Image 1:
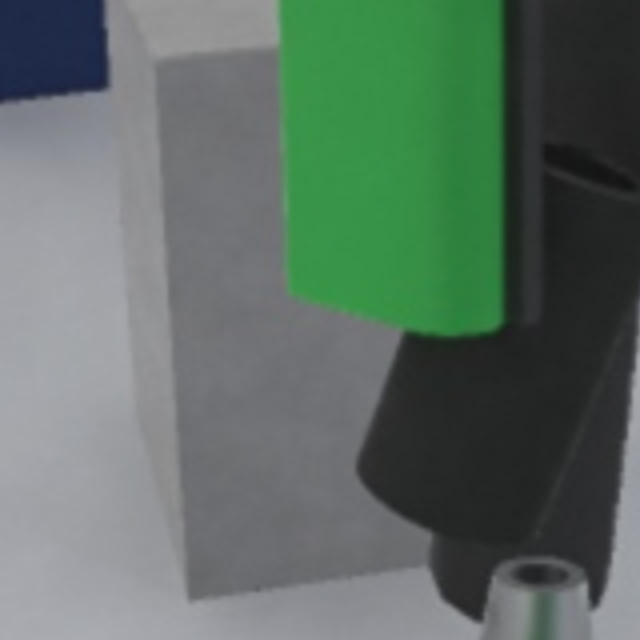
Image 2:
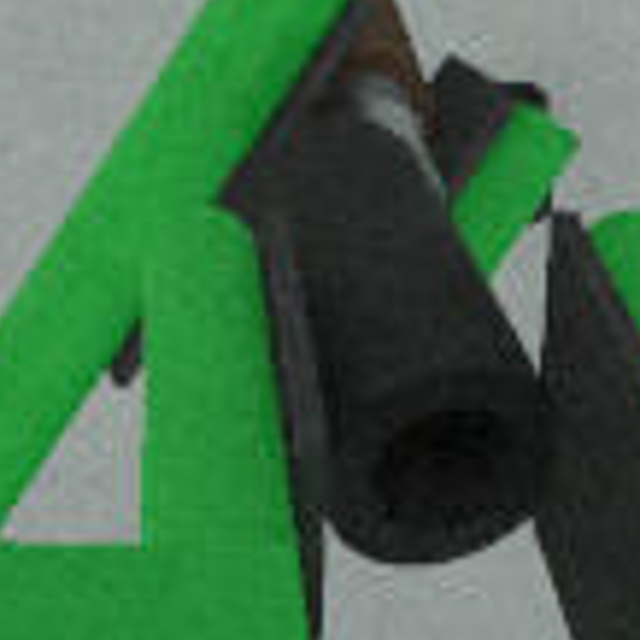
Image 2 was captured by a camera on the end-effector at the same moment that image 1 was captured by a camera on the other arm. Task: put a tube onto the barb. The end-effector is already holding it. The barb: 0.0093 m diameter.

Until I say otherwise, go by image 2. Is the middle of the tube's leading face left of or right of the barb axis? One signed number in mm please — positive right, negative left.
-4.5

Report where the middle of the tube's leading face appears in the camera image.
(318,208)

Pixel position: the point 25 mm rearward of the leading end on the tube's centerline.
(432,441)

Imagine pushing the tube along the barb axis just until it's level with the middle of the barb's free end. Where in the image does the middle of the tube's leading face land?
(312,177)

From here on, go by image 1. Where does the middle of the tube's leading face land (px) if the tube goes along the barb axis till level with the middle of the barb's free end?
(445,571)

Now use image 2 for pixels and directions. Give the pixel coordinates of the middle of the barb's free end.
(392,238)

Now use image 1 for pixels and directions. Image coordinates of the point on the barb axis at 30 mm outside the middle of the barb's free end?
(554,193)

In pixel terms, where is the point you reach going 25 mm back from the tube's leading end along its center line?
(563,199)

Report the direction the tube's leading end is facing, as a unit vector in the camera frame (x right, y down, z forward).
[-0.31, 0.82, 0.48]

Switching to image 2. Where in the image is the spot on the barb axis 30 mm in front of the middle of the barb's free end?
(441,420)

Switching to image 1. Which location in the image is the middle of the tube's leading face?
(447,497)

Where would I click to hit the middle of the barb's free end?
(540,574)

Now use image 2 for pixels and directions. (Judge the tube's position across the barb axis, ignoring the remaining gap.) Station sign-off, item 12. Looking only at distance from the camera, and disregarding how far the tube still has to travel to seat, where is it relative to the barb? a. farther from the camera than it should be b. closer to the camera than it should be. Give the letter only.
b

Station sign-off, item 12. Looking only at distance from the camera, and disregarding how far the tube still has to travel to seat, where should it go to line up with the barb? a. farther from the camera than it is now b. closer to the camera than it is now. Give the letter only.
a

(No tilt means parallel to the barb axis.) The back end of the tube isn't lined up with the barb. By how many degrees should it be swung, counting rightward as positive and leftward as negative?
-8.5°

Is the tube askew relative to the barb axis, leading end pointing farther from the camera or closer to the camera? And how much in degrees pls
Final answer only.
closer, 17.1°

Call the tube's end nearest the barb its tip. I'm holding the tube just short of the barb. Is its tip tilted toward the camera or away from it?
Toward the camera.

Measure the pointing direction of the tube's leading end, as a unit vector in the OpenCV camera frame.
[-0.20, -0.51, 0.84]

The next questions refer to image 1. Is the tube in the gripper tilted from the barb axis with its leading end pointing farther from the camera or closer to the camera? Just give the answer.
farther

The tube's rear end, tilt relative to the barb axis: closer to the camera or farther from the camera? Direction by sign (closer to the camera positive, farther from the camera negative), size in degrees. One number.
+3.1
